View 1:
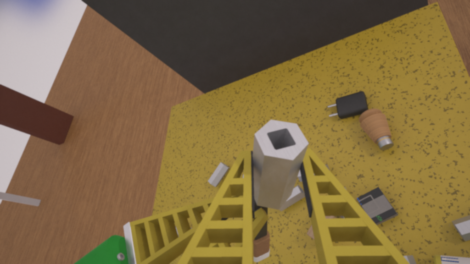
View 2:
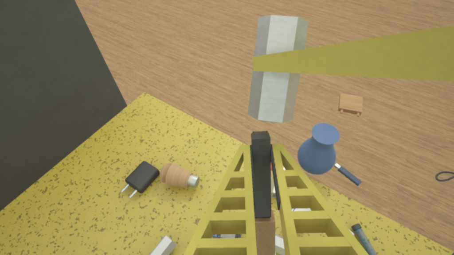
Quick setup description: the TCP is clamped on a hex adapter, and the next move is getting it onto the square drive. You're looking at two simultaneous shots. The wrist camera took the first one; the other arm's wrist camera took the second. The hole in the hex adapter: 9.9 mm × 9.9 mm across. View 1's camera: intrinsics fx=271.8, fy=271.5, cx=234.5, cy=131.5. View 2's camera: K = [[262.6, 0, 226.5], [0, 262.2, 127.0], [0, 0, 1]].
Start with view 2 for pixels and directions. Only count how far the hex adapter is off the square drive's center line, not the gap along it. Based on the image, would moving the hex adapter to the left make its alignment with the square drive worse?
No

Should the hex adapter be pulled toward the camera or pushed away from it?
pulled

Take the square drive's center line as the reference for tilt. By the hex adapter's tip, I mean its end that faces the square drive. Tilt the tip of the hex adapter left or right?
Right

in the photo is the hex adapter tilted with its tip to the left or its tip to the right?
left

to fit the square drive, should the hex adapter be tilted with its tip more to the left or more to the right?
right
